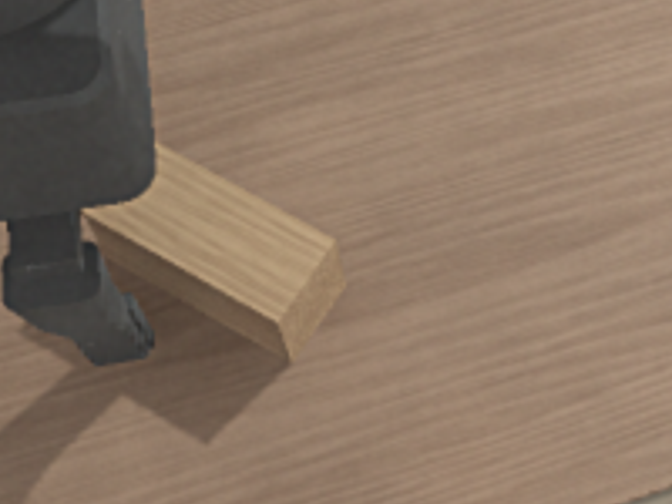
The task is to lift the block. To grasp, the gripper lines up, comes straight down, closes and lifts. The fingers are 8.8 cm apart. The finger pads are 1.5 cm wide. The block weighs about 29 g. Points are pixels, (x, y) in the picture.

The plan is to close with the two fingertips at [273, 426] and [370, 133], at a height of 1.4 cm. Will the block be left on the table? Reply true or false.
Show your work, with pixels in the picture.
Way in: clear.
The fingers overlap it by 1.6 cm from their tips.
Width at the pads: 2.7 cm
Once gripped, the pads press on it about 5° from head-on.
Weight: about 29 g
Center of mass: [217, 249], 2.8 cm horizontally from the middle of where it's gripped
The pads can hold that.
Answer: false
